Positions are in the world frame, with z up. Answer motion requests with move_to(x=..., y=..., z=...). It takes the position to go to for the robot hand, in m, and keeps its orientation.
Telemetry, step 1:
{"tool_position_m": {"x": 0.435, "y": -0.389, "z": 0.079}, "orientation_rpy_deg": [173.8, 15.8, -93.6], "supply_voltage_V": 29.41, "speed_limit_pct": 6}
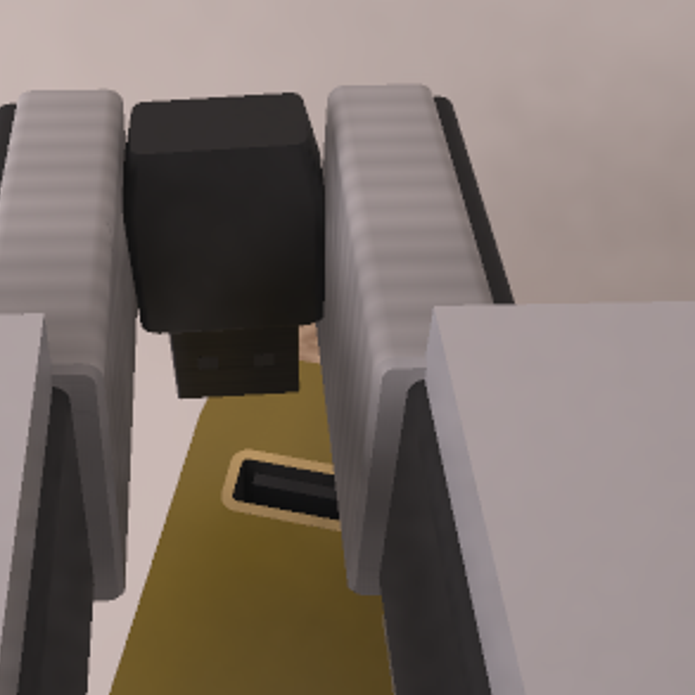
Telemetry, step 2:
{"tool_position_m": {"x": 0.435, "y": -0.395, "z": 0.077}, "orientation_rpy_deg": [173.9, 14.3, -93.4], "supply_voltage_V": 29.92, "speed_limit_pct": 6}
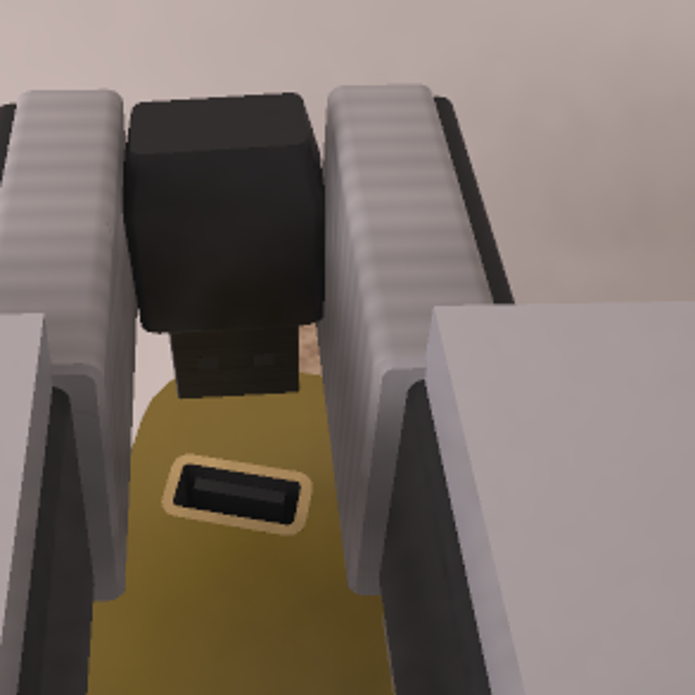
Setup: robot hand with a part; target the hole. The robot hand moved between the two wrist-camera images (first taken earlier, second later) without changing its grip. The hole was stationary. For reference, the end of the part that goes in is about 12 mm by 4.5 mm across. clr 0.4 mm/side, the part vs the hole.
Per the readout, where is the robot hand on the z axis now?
0.077
